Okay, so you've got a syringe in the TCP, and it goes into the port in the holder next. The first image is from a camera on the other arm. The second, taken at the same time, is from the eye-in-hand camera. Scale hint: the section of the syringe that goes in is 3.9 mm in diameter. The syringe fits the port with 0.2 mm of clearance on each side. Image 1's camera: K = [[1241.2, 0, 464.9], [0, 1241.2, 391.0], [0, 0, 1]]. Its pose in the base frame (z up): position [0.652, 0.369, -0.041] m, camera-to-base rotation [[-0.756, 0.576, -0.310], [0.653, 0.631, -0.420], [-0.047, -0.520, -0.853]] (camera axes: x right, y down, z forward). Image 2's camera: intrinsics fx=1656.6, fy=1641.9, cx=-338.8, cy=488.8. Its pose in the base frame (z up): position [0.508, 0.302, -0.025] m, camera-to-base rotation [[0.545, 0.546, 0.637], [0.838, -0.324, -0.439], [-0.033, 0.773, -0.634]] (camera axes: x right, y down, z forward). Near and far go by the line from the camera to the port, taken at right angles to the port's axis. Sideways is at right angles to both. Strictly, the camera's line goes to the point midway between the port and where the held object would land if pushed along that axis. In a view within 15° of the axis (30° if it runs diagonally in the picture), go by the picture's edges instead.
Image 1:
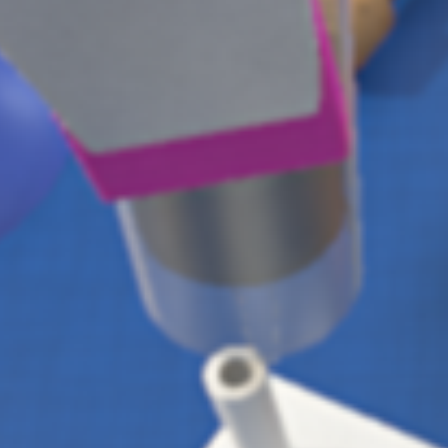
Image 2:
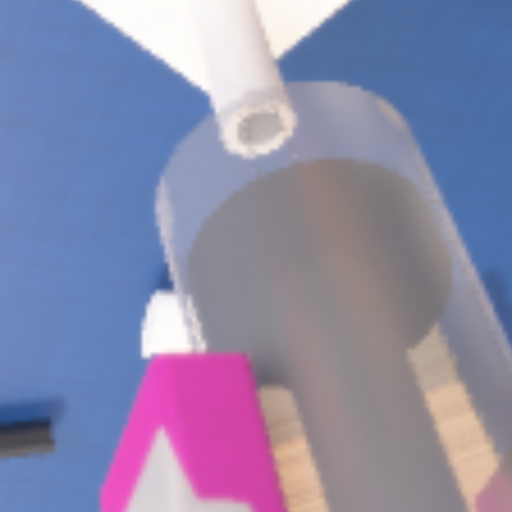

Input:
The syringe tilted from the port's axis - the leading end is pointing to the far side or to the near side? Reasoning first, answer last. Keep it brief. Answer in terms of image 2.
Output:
Leading end at (253, 100)
50 mm back along its center line: (376, 450)
If it were straight, that would be at (376, 490)
The difference has a component of 36.2 px to the near side
At about 7.71 px/mm, that's 36.2 / 7.71 = 4.7 mm
Its back end leans asin(4.7 / 50) = 5° that way, so its leading end points to the far side
Answer: Far side
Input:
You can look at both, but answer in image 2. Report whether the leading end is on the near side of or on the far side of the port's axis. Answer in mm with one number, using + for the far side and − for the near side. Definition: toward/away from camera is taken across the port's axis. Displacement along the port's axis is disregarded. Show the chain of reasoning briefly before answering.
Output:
Image 2: leading end at (253, 100), port at (258, 129)
Image 1: leading end at (266, 355), port at (235, 372)
Let g be the gap along the axis, d the offset away from image 2's camera, and s the offset to the right in image 2
s ≈ 0.3 mm
In image 2 it looks -2.8 mm out along the axis: 0.66 g + 0.75 d = -2.8
In image 1 it looks 4.0 mm across the axis (right is positive): -0.98 d + 0.22 s = 4.0
Solving: g = 0.3 mm, d = -4.0 mm
Answer: -4.0
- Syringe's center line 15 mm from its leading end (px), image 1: (252, 272)
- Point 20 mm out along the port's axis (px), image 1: (194, 266)
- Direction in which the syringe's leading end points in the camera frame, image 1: [-0.04, 0.55, 0.83]
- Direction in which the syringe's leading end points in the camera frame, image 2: [0.06, -0.71, 0.70]
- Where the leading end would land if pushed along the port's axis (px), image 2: (253, 98)
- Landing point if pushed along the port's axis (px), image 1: (266, 356)
